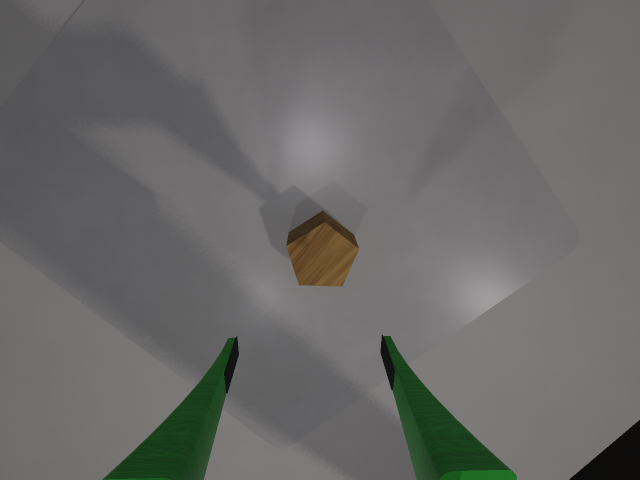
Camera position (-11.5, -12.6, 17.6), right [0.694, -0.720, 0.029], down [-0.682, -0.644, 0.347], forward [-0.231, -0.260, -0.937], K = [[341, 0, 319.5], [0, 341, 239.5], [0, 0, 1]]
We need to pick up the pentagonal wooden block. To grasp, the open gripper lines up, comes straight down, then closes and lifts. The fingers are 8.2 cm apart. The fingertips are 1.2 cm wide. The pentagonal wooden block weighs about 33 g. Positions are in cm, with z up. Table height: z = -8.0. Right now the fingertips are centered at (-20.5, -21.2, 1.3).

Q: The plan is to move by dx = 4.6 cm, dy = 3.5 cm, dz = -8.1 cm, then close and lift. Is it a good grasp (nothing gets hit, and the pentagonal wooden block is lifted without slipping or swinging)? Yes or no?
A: No
